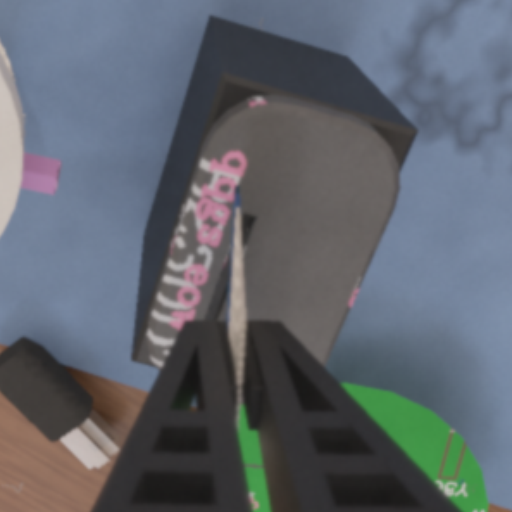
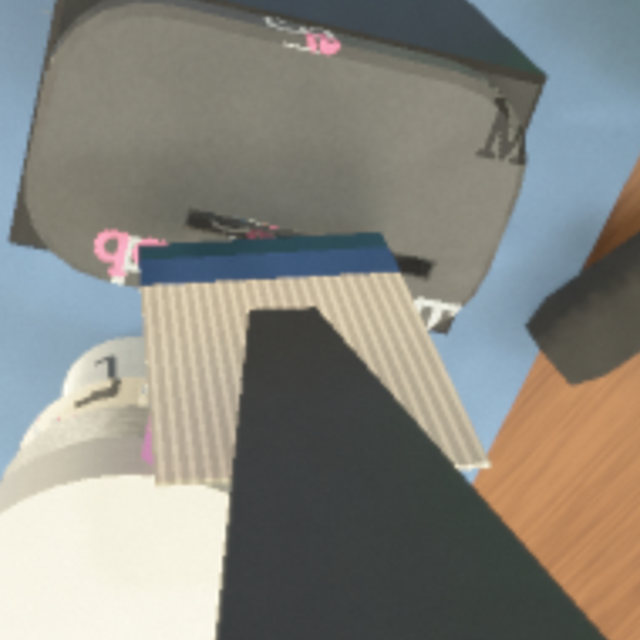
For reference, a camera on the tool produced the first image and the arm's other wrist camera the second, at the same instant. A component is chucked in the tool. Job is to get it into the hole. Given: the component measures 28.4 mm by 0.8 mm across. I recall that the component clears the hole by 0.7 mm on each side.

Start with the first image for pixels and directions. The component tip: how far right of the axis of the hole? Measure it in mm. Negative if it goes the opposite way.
2.4

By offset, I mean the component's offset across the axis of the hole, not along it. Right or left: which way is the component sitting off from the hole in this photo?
right

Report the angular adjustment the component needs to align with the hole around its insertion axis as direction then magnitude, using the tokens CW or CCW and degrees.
CW 16

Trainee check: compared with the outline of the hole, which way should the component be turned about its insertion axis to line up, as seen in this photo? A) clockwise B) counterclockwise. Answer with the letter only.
A

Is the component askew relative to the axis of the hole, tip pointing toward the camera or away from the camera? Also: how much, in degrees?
Toward, 1°

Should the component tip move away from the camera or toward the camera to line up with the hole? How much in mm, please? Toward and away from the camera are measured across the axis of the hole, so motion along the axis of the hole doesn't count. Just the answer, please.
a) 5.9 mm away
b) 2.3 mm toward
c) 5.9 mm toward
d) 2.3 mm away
a

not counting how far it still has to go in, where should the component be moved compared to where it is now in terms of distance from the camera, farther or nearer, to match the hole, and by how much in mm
farther, 5.9 mm
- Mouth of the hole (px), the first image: (221, 291)
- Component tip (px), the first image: (232, 263)
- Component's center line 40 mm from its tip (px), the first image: (236, 394)
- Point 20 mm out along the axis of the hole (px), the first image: (227, 347)
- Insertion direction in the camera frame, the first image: [0.05, -0.46, 0.89]
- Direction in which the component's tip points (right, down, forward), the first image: [0.09, -0.48, 0.87]
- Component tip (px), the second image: (259, 241)
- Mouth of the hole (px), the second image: (310, 245)
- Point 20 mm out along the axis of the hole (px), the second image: (334, 322)
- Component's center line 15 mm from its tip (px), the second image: (276, 302)
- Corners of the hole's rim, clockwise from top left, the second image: (190, 210), (433, 262), (427, 279), (186, 227)
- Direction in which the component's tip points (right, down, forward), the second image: [-0.03, -0.50, 0.87]
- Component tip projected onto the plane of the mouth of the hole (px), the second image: (258, 236)
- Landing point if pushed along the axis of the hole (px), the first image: (231, 259)

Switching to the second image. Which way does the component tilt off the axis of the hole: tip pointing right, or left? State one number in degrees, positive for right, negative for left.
-1
